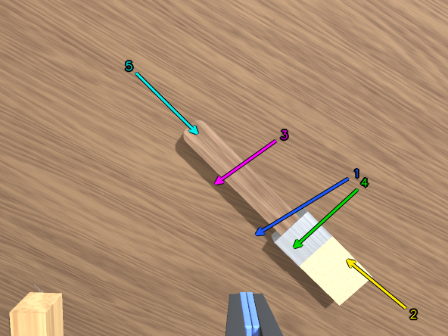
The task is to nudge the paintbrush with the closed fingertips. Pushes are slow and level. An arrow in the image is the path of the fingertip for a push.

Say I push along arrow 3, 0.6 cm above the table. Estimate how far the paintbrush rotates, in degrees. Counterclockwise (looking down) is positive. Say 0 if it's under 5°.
20
